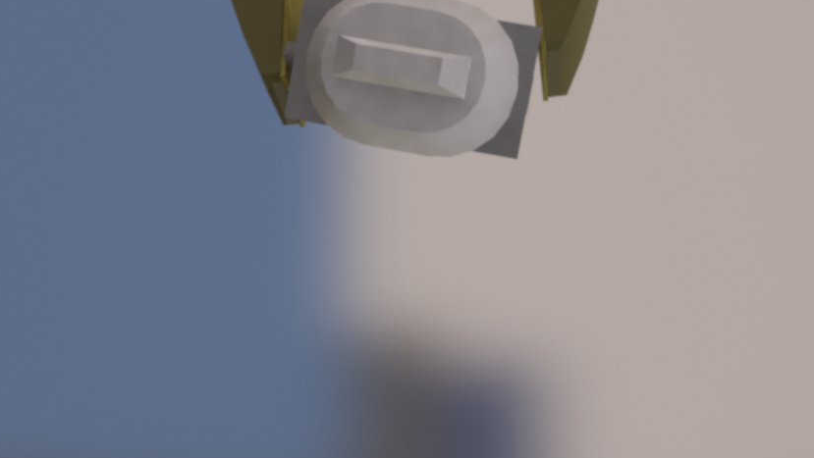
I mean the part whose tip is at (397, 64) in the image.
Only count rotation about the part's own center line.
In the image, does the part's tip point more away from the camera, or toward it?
toward
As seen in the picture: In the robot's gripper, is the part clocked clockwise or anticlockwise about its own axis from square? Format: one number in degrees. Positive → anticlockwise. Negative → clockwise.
-15.9
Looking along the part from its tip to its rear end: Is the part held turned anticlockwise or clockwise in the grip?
clockwise
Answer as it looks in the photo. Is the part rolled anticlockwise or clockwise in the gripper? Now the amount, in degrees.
15.9 degrees clockwise
